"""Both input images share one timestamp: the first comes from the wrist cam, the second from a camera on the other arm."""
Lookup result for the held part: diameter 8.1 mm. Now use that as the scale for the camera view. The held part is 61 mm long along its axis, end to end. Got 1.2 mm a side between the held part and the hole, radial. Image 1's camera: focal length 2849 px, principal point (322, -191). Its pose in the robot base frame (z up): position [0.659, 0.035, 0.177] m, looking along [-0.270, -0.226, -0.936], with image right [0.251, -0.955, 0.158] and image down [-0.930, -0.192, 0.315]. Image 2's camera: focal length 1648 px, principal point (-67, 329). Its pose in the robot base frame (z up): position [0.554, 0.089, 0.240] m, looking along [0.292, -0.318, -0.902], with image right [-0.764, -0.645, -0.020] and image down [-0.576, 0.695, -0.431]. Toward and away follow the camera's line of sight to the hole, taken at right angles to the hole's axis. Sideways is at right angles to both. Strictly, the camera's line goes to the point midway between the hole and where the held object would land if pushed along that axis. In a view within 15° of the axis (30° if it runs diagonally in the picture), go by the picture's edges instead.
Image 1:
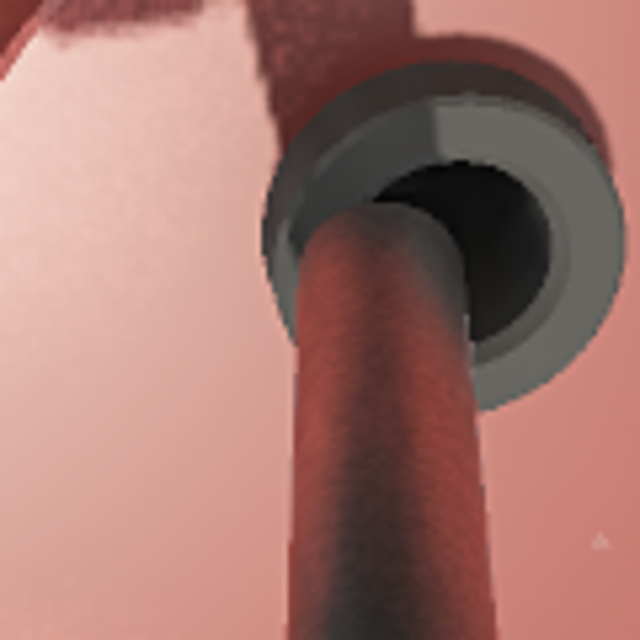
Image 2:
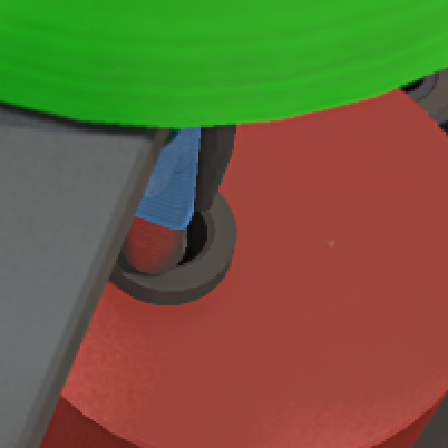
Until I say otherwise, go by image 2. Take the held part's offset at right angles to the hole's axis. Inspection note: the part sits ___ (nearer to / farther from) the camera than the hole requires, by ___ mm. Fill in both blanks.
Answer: Nearer to, 3.8 mm
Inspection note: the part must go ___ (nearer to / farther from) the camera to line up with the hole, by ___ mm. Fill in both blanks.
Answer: Farther from, 3.8 mm
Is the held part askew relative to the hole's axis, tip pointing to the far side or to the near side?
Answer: Far side
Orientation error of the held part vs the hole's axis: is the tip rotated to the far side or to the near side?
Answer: Far side
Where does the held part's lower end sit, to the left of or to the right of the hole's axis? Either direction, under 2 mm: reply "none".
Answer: none
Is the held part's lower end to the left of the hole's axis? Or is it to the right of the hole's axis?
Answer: Left
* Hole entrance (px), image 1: (453, 263)
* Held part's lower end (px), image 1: (380, 277)
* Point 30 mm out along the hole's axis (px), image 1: (604, 611)
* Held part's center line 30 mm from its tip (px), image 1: (391, 624)
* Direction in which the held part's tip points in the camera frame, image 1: [0.01, -0.29, 0.96]
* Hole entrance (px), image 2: (167, 227)
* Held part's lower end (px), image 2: (153, 243)
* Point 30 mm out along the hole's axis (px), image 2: (196, 99)
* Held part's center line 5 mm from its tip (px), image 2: (153, 229)
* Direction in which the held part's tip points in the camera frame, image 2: [0.12, 0.30, 0.95]
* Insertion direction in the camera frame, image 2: [0.02, 0.43, 0.90]
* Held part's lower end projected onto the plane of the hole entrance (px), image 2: (151, 251)
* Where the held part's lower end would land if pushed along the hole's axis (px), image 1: (373, 259)
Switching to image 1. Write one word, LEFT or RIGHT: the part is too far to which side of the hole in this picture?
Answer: LEFT
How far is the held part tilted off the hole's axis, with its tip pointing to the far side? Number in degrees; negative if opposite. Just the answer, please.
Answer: +5
